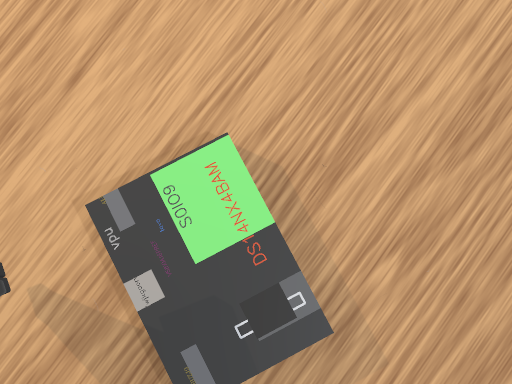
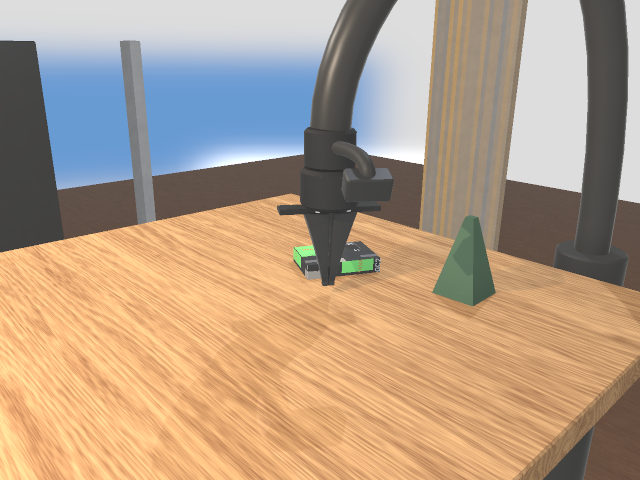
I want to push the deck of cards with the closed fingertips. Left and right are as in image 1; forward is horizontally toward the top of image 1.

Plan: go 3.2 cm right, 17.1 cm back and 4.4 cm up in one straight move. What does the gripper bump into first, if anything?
The pyramid
